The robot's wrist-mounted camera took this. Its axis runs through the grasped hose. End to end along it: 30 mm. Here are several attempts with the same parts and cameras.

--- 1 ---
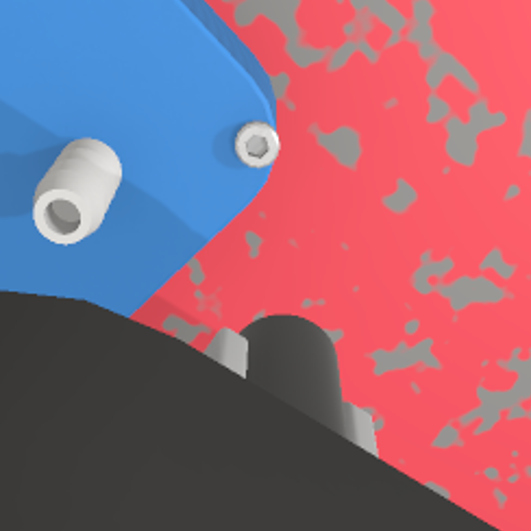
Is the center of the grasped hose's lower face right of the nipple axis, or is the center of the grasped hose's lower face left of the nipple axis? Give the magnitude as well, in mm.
30 mm right
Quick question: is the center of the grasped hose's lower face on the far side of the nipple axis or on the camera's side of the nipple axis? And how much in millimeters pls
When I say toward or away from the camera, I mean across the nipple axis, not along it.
8 mm to the far side
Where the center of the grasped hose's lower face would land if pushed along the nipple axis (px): [282, 336]
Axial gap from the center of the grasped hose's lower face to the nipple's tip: 8 mm

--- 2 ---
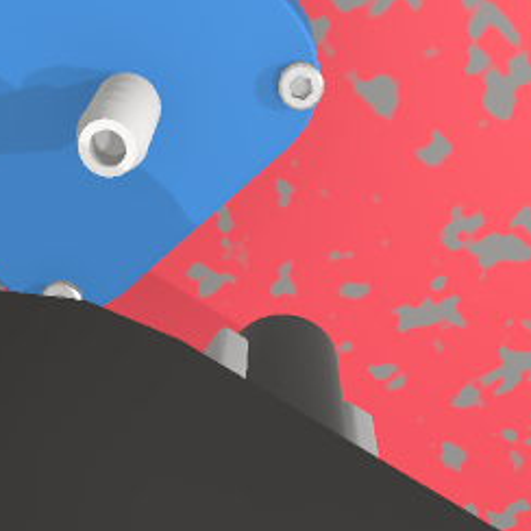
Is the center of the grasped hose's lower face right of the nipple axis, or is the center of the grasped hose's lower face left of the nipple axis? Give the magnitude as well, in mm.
25 mm right
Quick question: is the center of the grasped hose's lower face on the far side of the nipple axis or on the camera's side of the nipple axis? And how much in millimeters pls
19 mm to the far side
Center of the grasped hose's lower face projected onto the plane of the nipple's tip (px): [281, 328]
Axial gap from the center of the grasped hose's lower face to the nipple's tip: 11 mm

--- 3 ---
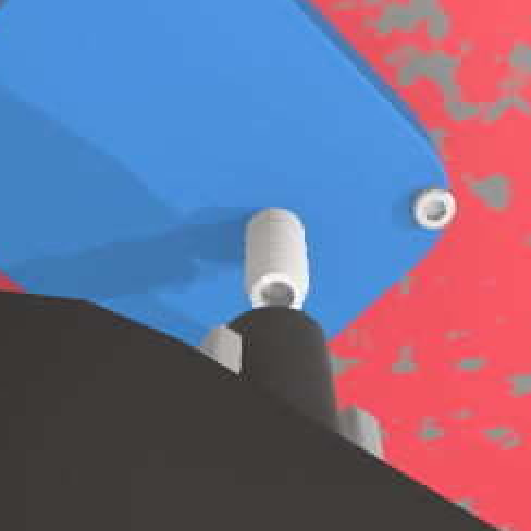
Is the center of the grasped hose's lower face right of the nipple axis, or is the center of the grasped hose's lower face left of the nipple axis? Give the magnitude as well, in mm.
1 mm left
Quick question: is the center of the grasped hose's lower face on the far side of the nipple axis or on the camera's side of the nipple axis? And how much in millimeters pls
1 mm to the far side
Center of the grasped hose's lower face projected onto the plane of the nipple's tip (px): [271, 304]
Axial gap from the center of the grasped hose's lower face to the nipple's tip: 13 mm
